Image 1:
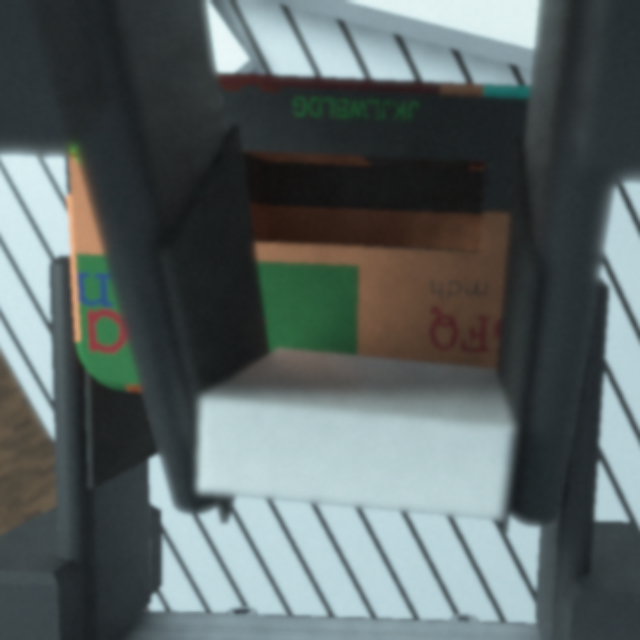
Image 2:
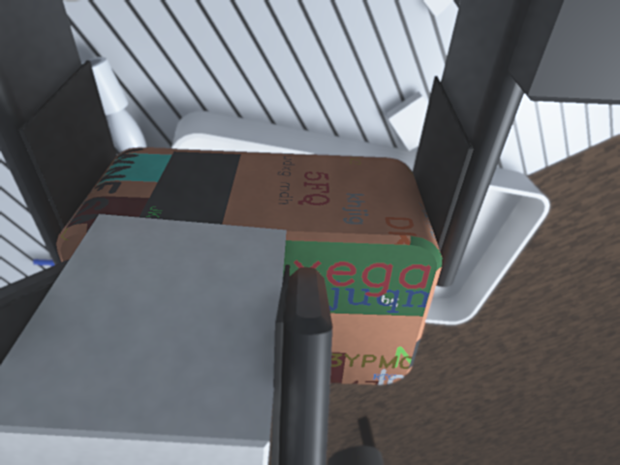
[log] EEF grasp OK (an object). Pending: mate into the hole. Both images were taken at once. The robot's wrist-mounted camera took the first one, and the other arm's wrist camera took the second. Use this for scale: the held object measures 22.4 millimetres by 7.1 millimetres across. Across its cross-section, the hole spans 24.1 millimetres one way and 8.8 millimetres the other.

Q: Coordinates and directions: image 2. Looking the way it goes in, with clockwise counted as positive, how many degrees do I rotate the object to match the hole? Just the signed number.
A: -3.3

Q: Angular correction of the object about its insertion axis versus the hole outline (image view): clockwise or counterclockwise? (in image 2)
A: counterclockwise

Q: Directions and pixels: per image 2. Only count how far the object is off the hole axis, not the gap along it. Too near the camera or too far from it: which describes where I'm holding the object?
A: Too near the camera.

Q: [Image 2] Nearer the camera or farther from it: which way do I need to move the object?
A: Farther from it.

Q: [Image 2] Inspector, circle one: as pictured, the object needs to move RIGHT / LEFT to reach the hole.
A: Right

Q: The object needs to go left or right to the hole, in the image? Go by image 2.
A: Right

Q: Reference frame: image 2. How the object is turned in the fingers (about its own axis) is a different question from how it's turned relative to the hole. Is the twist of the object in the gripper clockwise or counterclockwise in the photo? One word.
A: clockwise

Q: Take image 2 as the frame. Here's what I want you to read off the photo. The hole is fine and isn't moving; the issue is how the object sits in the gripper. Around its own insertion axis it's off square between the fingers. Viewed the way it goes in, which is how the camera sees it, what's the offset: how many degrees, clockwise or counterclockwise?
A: 3.3 degrees clockwise
